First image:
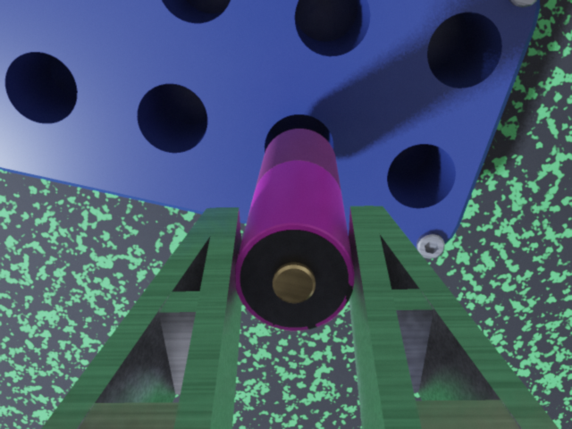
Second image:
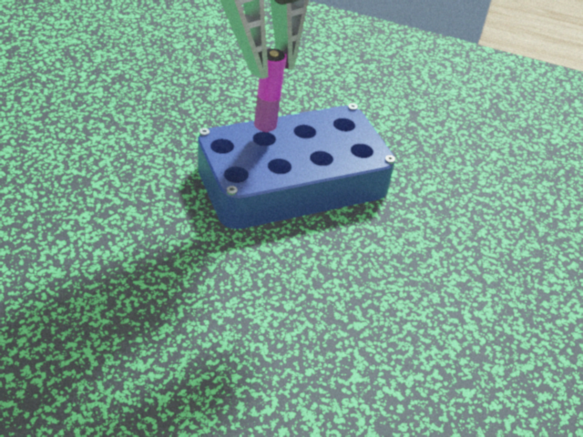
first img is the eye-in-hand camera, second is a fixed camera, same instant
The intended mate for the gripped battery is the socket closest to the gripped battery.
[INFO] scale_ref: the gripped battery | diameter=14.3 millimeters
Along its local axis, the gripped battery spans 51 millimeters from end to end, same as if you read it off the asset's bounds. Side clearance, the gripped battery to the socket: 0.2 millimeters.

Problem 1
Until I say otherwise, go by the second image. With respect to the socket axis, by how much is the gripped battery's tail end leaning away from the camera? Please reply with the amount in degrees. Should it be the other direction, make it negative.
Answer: -1

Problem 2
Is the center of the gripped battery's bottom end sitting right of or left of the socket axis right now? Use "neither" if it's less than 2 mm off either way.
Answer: neither

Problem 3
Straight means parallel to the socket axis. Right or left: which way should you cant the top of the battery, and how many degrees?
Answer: Left, 2 degrees

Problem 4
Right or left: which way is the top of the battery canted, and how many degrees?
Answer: Right, 2 degrees

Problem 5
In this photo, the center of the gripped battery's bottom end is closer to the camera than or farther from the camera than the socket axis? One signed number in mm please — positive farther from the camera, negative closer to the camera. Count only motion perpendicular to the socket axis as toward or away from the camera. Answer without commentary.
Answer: 0.0
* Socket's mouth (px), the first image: (299, 148)
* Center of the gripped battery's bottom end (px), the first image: (299, 164)
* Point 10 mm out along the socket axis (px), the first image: (299, 163)
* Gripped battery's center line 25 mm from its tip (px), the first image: (297, 207)
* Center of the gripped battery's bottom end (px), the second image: (265, 124)
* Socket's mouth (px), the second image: (264, 138)
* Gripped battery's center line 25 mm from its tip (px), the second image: (269, 91)
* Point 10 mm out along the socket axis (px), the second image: (265, 125)
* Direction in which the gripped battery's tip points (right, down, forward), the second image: [-0.12, 0.70, 0.71]
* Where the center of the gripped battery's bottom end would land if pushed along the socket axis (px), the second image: (264, 138)
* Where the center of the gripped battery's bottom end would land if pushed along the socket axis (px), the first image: (299, 148)

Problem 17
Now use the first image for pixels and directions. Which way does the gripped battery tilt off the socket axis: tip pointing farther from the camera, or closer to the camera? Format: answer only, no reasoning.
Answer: Farther

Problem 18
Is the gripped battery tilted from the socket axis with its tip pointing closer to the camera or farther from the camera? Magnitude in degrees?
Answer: 2° farther
